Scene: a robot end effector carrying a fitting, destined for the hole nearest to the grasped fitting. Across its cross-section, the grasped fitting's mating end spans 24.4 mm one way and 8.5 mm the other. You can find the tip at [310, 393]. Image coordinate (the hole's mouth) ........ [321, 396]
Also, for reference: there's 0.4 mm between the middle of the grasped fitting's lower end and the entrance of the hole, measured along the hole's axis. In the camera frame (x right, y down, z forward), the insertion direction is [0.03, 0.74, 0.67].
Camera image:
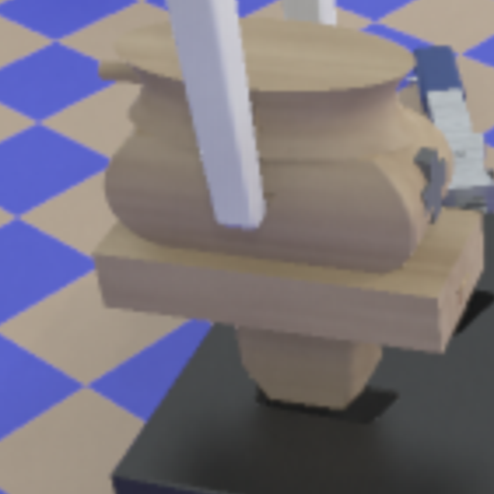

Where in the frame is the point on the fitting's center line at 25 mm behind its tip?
[293, 271]

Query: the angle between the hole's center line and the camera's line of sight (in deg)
51

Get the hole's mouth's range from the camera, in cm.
28.3 cm

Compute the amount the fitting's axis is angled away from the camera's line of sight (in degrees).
52

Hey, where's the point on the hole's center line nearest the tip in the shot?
[321, 395]

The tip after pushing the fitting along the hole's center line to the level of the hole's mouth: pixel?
[310, 394]

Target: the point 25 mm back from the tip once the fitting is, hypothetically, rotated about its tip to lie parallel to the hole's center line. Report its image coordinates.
[296, 271]

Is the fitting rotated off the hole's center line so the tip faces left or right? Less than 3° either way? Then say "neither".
neither

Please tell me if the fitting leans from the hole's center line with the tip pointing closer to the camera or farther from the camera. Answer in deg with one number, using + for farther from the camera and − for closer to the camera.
-1

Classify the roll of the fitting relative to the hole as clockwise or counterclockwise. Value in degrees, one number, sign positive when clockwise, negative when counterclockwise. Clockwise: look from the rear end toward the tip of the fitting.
-1

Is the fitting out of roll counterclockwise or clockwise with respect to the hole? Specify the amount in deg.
1° counterclockwise
